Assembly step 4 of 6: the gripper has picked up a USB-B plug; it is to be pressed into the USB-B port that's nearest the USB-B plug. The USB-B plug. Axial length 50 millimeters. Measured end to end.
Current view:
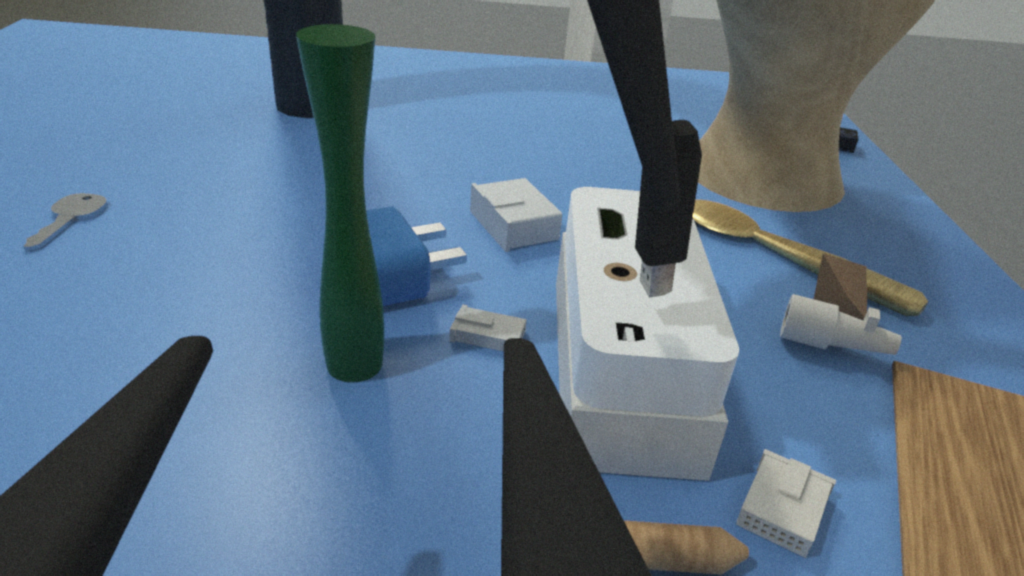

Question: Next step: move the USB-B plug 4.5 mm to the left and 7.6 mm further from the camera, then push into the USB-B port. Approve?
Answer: No. That move goes the wrong way. Swing the USB-B plug's tail end 5° to the right and 6° further from the camera, pivoting on its lower end. Twist it 13° clockwise, as seen from its tail end. Shift the USB-B plug 4.5 mm to the left and 7.6 mm nearer to the camera. Then push it straight in.
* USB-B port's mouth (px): [630, 332]
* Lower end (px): [656, 288]
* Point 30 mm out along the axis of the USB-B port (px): [649, 242]
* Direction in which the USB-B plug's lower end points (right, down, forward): [0.02, 0.78, 0.62]
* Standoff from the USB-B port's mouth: 11.6 mm
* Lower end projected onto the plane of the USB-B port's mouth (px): [649, 320]
